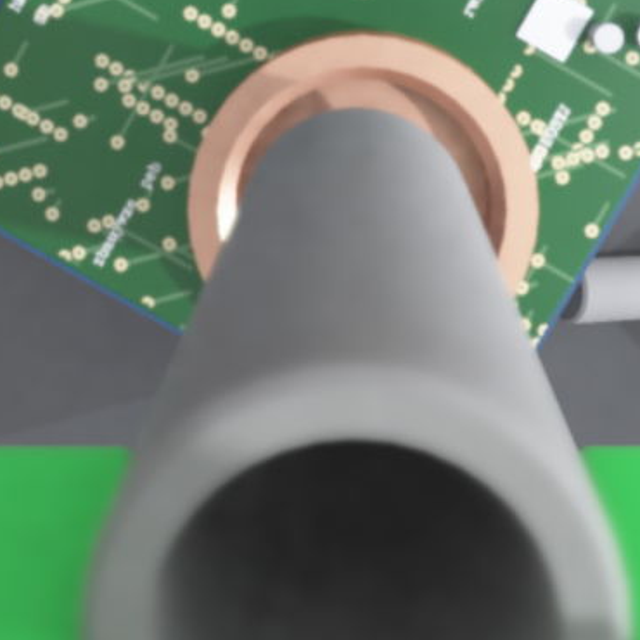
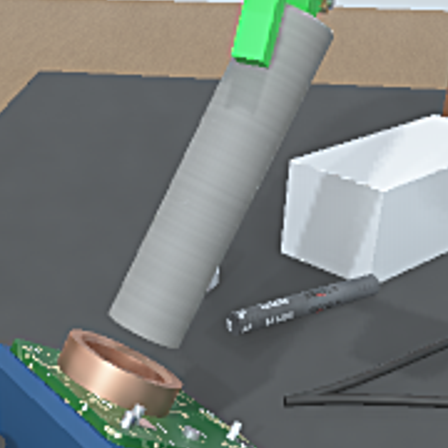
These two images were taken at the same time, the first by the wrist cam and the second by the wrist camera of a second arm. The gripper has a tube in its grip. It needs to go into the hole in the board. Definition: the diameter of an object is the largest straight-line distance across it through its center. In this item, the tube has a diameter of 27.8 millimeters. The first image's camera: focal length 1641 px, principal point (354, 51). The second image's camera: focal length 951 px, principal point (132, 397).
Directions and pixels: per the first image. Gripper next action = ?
It's lined up and straight, so slide it straight in.
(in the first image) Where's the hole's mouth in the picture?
(363, 210)
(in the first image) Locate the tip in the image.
(356, 221)
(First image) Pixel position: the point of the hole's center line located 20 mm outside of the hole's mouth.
(363, 239)
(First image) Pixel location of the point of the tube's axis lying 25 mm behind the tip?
(356, 263)
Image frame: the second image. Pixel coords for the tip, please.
(143, 330)
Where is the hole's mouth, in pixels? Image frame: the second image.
(126, 358)
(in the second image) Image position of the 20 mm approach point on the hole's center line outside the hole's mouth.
(151, 309)
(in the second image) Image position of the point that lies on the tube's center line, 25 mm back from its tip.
(174, 267)
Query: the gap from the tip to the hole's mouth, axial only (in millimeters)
11.8
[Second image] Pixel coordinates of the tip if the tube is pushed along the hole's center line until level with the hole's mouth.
(129, 359)
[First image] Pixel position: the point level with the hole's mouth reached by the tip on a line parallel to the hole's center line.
(356, 205)
